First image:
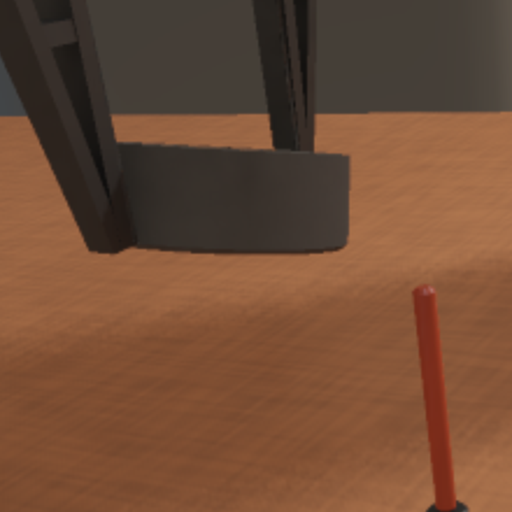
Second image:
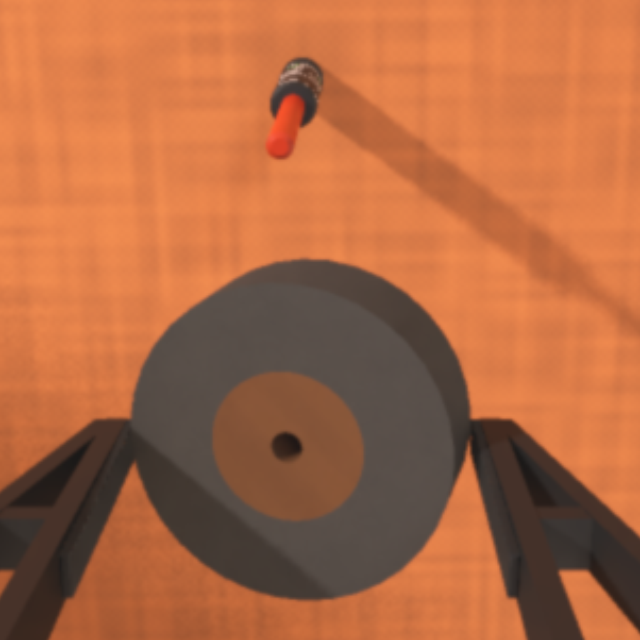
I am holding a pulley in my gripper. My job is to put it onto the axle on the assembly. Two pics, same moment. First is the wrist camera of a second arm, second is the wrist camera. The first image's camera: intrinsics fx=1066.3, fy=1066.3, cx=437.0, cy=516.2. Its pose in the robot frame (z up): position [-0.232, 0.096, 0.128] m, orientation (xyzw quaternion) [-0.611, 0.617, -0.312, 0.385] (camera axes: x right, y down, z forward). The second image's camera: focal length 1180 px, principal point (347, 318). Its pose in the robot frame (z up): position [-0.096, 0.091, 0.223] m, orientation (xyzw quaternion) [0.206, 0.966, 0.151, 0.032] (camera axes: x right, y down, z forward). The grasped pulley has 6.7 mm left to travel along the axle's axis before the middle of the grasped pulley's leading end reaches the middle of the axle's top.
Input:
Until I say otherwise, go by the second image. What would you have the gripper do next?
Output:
Swing the pulley's rear end 14.4 degrees to the right, pivoting on its leading end. Shift the pulley 9.5 mm to the left and 31.1 mm nearer to the camera. Then slide it straight on.
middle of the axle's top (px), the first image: (423, 286)
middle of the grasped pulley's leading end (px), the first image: (221, 242)
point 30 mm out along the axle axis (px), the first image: (401, 71)
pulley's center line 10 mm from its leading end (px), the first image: (221, 174)
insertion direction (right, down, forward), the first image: [0.09, 0.86, 0.51]
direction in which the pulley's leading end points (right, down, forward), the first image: [-0.05, 0.94, 0.33]
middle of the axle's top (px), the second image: (279, 146)
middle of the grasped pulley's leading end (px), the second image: (318, 408)
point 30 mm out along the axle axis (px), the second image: (263, 196)
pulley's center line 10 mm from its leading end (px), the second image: (296, 435)
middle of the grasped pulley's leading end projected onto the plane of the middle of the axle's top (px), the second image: (320, 389)
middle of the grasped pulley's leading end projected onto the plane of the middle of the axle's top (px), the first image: (230, 283)
